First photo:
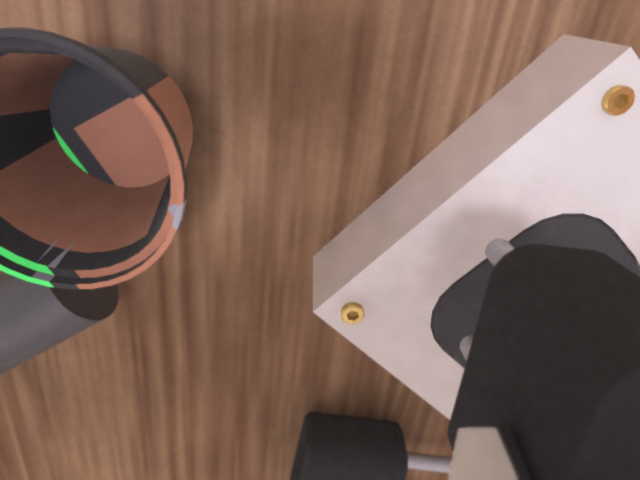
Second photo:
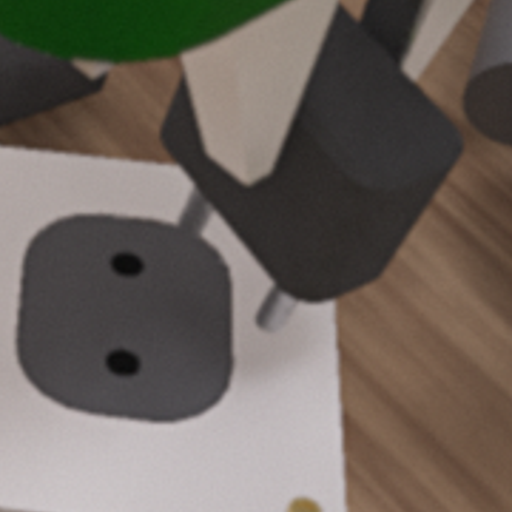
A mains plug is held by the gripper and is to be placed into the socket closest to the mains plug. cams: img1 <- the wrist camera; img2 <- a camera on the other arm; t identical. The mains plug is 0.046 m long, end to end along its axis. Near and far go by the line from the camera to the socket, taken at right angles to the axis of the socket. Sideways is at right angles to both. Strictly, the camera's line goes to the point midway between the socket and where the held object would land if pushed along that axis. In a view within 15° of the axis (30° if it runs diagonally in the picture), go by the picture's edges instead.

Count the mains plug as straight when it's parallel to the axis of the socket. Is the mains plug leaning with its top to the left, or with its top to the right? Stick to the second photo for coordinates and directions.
Top to the right
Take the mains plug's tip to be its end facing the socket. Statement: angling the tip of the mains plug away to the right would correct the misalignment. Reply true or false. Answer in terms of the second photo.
true
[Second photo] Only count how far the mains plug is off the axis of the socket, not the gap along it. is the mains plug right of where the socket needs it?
yes
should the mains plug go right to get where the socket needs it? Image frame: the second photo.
no
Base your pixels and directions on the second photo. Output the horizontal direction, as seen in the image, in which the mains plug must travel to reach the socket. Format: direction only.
left
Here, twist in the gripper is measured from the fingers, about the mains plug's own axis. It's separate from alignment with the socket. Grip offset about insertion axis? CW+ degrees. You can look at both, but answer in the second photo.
+7°
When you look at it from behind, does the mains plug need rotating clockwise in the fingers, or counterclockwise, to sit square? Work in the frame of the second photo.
counterclockwise
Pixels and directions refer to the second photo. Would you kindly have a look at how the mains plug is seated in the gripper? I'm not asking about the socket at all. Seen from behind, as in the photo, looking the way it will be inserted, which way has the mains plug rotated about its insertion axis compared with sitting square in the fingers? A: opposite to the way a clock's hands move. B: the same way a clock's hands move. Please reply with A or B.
B
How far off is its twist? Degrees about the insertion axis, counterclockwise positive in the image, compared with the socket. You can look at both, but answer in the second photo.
+38
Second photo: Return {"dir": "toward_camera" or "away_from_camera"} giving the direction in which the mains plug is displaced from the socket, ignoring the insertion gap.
{"dir": "away_from_camera"}
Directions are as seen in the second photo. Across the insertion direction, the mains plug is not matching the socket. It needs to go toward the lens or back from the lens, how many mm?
Toward the lens, 7.2 mm.
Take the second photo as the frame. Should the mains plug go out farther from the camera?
No
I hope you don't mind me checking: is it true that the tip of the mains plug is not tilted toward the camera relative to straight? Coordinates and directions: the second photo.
Yes
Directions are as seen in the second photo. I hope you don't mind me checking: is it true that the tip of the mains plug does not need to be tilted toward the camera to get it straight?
No
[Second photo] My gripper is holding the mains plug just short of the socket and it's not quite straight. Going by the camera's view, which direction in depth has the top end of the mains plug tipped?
Toward the camera
